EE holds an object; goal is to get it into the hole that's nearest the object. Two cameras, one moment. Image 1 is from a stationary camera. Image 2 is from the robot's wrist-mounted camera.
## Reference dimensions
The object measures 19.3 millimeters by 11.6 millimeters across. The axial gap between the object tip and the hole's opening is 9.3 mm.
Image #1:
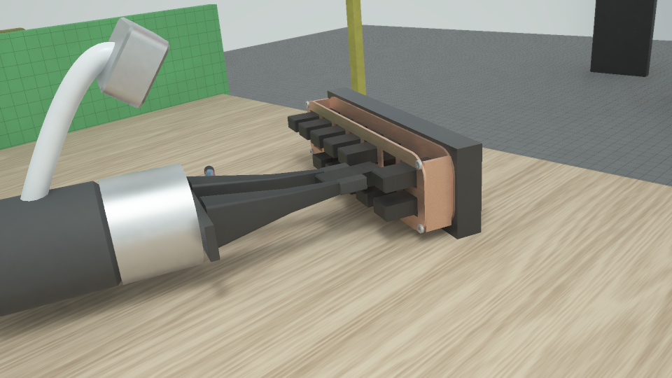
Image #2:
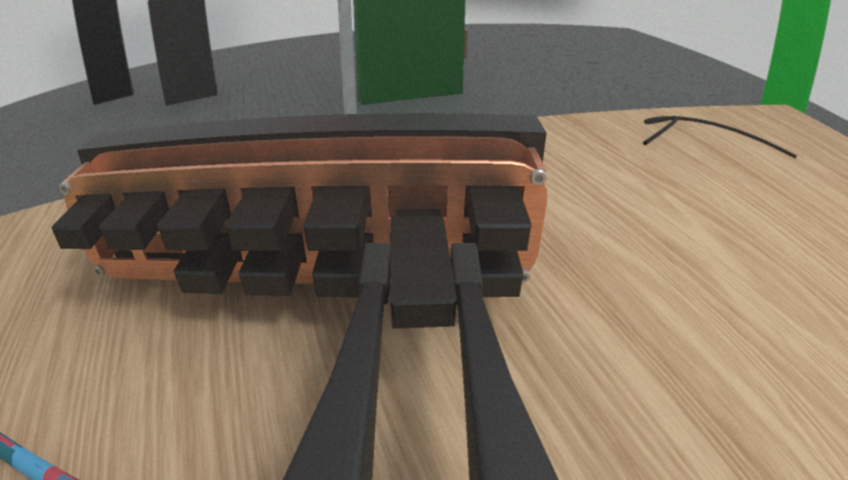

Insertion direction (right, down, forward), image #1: [0.91, -0.22, 0.36]
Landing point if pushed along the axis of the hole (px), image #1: [388, 169]
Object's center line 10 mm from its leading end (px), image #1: [366, 174]
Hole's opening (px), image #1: [388, 162]
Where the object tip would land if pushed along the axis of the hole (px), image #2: [417, 214]
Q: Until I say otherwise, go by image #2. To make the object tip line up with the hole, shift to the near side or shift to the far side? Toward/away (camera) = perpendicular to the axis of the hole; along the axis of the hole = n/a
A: Near side
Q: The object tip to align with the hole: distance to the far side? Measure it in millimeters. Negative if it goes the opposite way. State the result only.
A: -5
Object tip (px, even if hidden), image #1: [377, 171]
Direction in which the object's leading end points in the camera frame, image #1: [0.89, -0.23, 0.40]
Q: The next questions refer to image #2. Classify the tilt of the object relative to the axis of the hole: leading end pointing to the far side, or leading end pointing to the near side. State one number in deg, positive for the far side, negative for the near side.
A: 0
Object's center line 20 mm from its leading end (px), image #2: [419, 260]
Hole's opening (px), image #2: [417, 202]
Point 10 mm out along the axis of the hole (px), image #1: [376, 165]
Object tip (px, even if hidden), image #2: [416, 227]
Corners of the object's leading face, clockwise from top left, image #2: [393, 217], [440, 216], [439, 237], [394, 238]
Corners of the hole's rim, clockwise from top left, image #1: [380, 148], [395, 157], [396, 176], [381, 167]
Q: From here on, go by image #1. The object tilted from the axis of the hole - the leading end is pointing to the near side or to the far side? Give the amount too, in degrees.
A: 3° to the far side
